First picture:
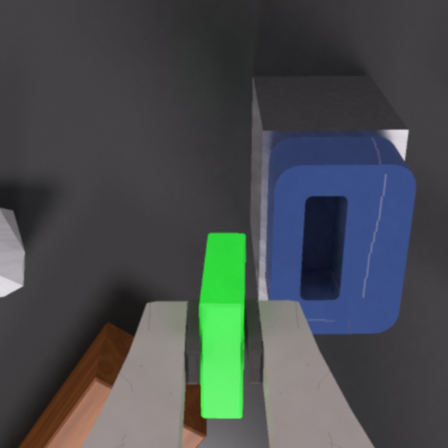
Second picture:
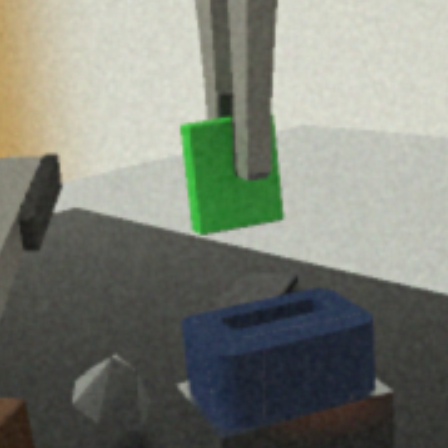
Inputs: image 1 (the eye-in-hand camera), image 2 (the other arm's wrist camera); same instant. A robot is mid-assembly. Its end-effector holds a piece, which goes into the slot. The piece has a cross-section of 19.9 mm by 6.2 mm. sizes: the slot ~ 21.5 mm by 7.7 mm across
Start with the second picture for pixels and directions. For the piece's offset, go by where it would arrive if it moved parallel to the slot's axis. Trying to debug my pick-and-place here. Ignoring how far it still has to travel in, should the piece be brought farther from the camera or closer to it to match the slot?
Closer
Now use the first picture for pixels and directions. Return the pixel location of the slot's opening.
[323, 250]
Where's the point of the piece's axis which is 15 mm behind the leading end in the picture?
[223, 332]
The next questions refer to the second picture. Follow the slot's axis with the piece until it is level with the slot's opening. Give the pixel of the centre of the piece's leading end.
[244, 289]
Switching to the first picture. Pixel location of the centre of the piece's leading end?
[226, 285]
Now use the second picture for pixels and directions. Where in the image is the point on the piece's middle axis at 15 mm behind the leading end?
[231, 158]
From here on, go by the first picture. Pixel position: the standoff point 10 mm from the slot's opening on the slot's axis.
[330, 275]
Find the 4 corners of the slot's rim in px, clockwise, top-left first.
[305, 196], [348, 195], [339, 300], [299, 300]
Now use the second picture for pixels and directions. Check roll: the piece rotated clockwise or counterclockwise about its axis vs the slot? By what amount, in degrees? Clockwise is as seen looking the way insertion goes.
0°
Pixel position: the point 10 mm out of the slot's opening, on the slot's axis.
[270, 268]
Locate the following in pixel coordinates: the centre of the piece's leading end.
[238, 225]
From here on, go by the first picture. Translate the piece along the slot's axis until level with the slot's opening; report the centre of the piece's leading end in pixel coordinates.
[225, 248]
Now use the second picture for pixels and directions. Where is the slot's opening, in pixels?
[274, 313]
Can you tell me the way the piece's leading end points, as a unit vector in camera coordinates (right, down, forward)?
[0.10, 0.98, 0.18]
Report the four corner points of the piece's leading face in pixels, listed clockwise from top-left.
[191, 231], [274, 216], [285, 220], [200, 236]
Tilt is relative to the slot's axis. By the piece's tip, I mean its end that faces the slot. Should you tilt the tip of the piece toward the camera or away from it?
away
